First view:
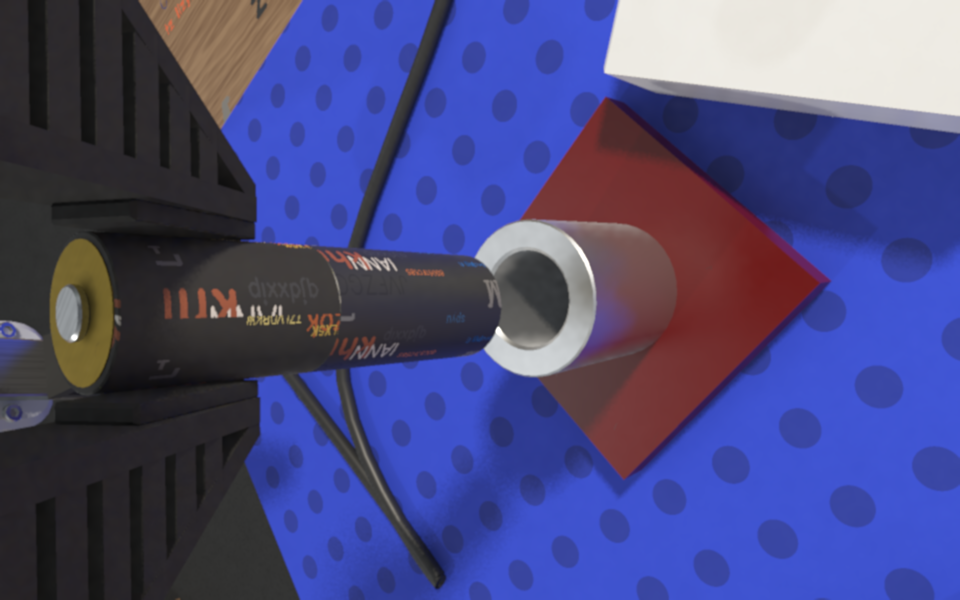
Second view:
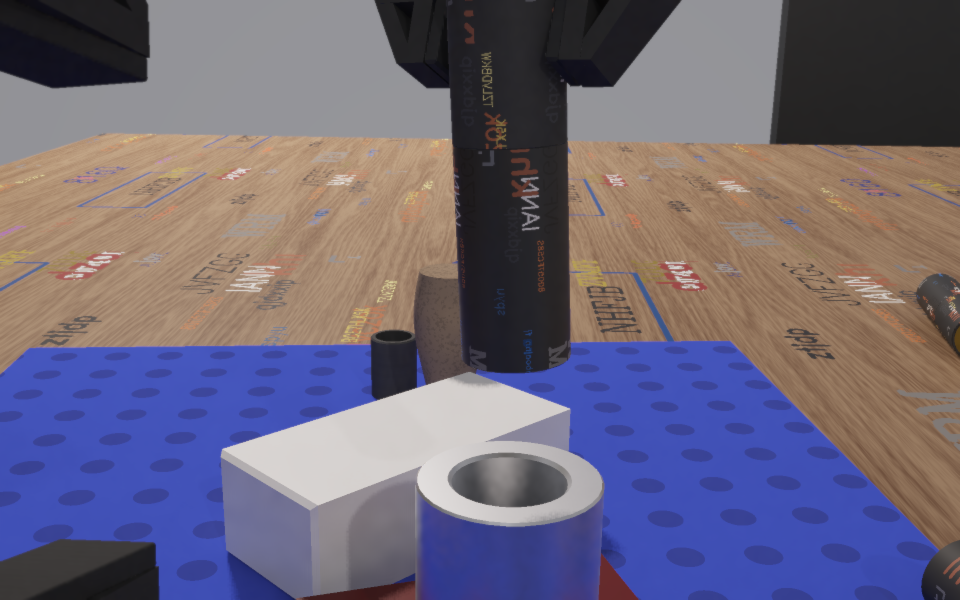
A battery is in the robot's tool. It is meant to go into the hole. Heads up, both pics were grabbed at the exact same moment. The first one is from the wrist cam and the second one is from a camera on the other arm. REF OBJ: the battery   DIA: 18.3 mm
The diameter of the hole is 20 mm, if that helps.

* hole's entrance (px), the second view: [509, 478]
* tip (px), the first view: [462, 305]
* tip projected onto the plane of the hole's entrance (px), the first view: [531, 298]
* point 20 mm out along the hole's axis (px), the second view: [512, 368]
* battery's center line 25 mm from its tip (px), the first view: [356, 307]
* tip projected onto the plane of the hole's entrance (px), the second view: [513, 475]
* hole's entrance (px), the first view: [525, 298]
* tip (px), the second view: [516, 357]
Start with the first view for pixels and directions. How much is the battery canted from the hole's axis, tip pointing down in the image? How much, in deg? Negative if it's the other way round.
3
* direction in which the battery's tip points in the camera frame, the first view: [0.63, -0.01, 0.78]
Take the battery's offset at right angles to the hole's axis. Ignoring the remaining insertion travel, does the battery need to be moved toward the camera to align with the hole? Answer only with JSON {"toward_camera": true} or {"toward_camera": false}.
{"toward_camera": false}
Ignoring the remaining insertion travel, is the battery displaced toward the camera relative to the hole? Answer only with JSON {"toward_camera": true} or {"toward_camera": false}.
{"toward_camera": true}
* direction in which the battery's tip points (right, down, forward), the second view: [0.04, 0.97, 0.26]
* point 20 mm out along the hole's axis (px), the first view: [463, 305]
